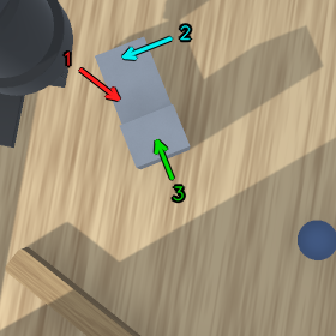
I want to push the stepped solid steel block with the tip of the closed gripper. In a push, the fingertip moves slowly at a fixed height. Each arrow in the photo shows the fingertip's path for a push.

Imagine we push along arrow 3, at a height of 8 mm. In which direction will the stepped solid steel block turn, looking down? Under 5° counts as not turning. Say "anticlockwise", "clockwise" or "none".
none
